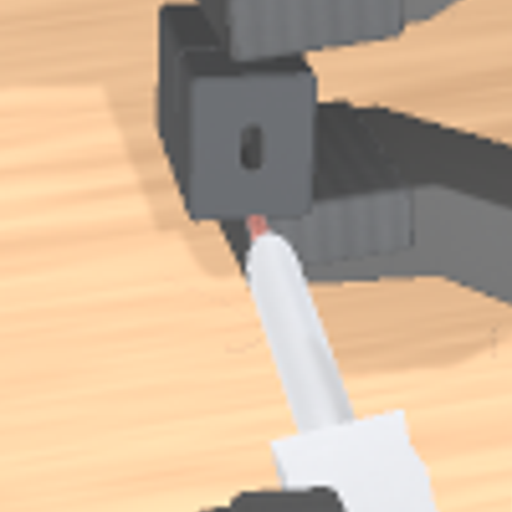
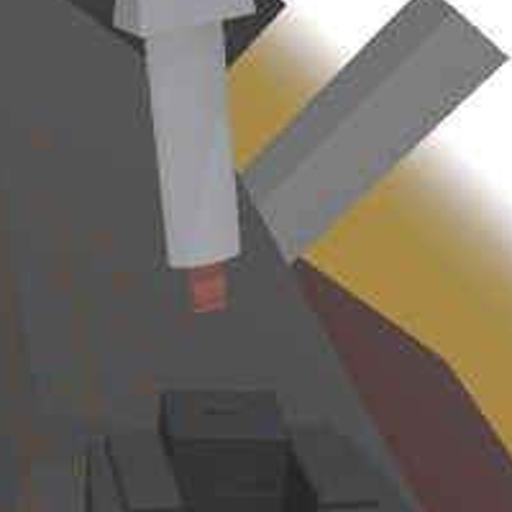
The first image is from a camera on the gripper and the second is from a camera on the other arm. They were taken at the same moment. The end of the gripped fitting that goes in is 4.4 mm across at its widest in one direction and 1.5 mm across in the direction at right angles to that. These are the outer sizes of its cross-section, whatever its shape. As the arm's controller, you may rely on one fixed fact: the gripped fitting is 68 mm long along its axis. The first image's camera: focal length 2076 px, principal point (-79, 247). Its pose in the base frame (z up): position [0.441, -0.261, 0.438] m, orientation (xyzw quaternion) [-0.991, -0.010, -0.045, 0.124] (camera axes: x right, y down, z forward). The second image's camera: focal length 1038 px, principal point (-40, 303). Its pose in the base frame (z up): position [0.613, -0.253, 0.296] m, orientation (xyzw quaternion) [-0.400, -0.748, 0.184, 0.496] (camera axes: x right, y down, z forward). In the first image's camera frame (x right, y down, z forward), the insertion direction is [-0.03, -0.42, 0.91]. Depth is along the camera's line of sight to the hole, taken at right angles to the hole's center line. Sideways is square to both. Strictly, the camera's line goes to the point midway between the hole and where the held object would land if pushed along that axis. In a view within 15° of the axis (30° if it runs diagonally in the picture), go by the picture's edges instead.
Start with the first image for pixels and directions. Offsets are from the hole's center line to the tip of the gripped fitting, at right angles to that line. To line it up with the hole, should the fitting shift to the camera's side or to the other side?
the camera's side

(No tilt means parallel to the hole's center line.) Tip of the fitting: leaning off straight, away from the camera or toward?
Toward

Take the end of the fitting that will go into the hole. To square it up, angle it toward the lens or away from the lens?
Away from the lens

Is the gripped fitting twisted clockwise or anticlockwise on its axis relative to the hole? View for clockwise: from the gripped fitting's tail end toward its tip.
Anticlockwise

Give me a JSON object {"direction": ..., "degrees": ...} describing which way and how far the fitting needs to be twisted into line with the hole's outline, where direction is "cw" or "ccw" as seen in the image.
{"direction": "cw", "degrees": 14}

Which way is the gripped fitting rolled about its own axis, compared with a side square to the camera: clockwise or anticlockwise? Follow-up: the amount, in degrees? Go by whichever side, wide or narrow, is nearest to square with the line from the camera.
Hard to tell from this view: somewhere between 11 deg clockwise and 18 deg anticlockwise. A closer look or another angle would help.

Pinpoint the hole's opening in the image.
(252, 149)

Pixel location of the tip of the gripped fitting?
(259, 232)

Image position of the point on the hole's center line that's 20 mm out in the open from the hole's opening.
(292, 234)

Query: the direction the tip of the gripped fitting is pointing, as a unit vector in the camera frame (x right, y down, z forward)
[-0.06, -0.55, 0.83]

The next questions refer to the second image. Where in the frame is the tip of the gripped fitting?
(209, 307)

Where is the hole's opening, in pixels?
(223, 411)

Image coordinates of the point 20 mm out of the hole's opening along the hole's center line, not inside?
(234, 269)

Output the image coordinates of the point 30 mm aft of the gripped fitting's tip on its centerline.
(187, 76)

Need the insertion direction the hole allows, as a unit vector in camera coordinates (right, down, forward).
[0.03, 0.92, 0.39]

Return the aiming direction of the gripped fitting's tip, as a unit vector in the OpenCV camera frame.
[0.18, 0.90, 0.39]

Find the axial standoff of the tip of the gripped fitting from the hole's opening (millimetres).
14 mm

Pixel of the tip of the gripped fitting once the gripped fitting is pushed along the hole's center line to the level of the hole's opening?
(202, 404)

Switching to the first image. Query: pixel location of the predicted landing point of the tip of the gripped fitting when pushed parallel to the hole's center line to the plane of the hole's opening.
(233, 173)

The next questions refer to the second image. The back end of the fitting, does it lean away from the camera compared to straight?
No

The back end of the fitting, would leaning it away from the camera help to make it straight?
Yes
